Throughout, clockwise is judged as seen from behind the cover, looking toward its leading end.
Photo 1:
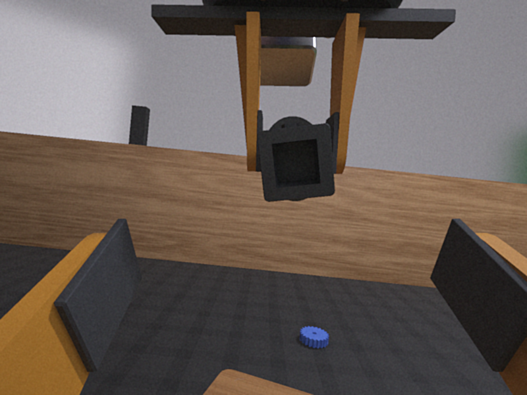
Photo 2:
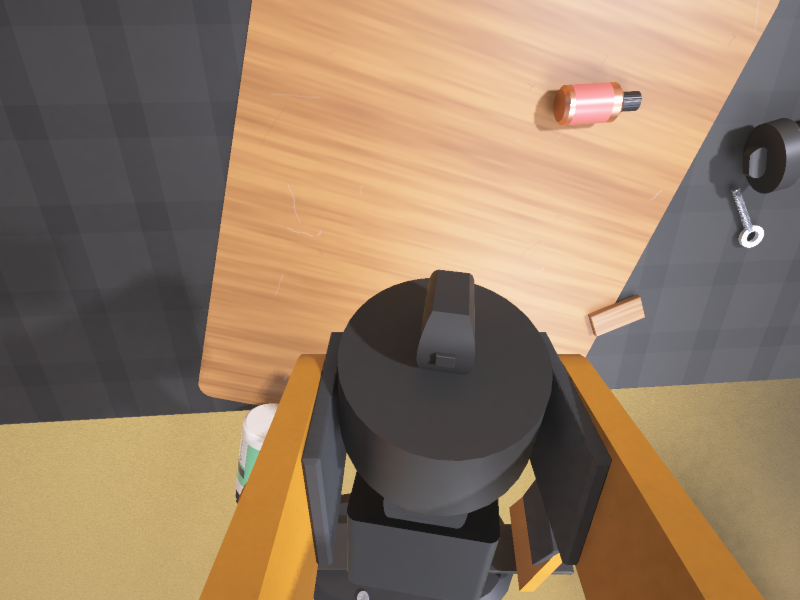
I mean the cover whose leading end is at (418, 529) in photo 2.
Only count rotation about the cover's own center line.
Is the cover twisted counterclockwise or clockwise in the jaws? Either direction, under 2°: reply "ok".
clockwise
